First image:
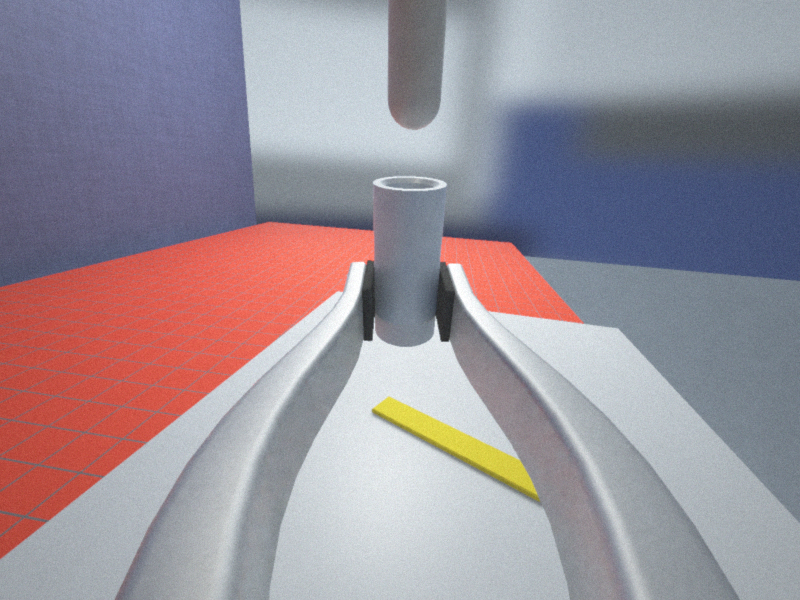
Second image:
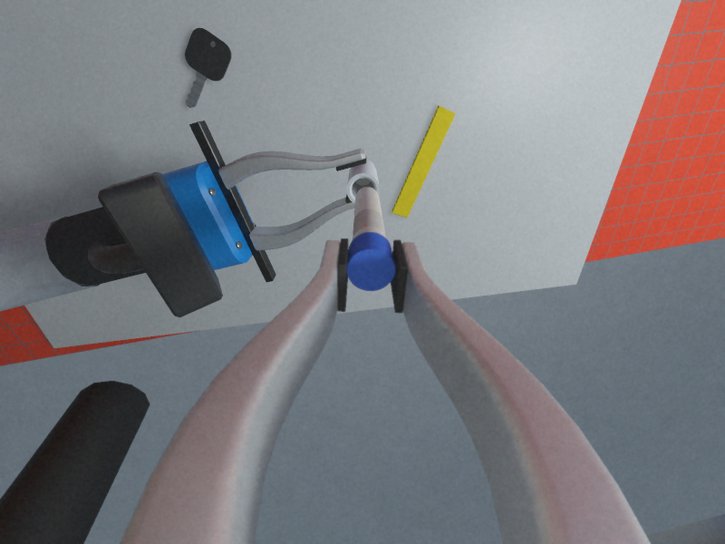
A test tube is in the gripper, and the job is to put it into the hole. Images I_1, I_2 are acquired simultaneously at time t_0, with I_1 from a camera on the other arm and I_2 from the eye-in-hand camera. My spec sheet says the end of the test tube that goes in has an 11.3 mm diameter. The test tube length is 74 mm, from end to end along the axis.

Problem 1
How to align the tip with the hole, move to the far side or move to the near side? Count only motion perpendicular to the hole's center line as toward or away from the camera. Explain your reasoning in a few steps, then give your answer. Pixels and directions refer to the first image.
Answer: The first image: tip at [413, 129], hole at [409, 182]
The second image: tip at [367, 196], hole at [363, 190]
Let g be the gap along the axis, d the offset away from the first image's camera, and s the offset to the right in the first image
s ≈ 0.3 mm
In the first image it looks 11.2 mm out along the axis: 0.98 g + 0.18 d = 11.2
In the second image it looks 1.9 mm across the axis (right is positive): 0.98 d + 0.19 s = 1.9
Solving: g = 11.1 mm, d = 1.9 mm
=> Near side
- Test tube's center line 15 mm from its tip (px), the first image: [416, 46]
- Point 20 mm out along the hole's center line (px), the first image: [413, 81]
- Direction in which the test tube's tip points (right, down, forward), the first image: [-0.02, 0.87, 0.49]
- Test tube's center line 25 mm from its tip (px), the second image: [367, 213]
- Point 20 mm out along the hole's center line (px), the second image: [363, 201]
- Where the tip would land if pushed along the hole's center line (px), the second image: [366, 189]
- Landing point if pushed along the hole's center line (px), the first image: [411, 181]
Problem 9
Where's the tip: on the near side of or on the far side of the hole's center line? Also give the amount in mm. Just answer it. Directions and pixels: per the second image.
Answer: 0.0 mm
